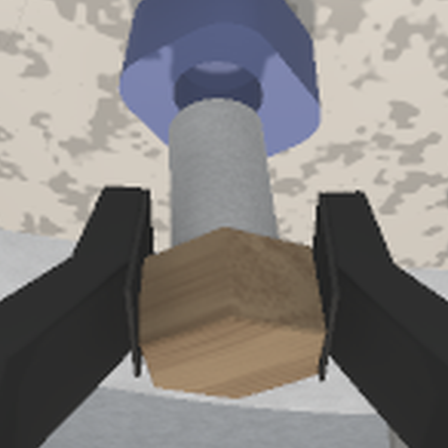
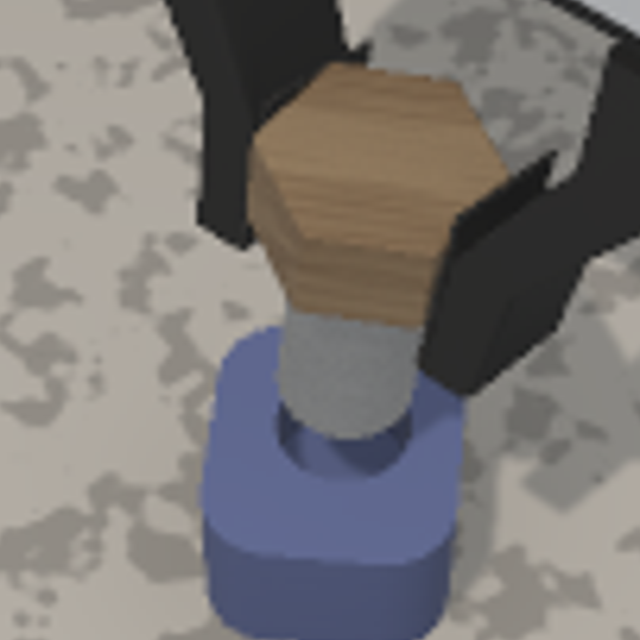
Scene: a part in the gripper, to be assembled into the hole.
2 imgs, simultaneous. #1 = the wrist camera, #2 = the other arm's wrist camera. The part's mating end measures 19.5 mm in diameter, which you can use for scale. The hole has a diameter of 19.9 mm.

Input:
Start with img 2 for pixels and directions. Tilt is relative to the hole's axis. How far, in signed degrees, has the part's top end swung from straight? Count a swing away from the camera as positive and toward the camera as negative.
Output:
-3°
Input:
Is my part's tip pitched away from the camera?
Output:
Yes.
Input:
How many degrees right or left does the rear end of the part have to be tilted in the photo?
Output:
4° left.
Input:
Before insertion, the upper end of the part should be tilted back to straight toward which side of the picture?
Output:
Left
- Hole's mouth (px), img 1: [218, 96]
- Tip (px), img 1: [215, 132]
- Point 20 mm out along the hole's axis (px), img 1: [214, 164]
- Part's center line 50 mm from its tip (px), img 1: [233, 350]
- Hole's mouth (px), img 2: [344, 425]
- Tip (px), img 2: [345, 380]
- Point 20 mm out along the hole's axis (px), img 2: [346, 344]
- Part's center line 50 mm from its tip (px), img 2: [380, 167]
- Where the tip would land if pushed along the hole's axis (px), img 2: [343, 424]
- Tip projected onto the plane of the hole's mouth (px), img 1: [217, 95]
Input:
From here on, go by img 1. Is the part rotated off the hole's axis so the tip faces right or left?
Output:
Left
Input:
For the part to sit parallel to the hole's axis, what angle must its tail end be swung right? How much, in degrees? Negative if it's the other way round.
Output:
-5
